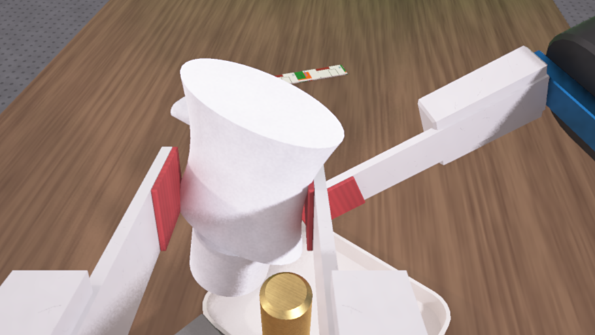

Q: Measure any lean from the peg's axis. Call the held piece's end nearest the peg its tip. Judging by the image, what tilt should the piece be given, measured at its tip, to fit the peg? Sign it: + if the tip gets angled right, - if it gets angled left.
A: 11°
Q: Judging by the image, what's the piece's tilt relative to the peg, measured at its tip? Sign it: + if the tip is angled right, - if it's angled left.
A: -11°
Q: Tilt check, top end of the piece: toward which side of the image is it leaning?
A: Right
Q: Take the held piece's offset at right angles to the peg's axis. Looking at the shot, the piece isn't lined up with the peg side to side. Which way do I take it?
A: Right
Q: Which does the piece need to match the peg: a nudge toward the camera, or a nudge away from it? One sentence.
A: It needs a nudge toward the camera.
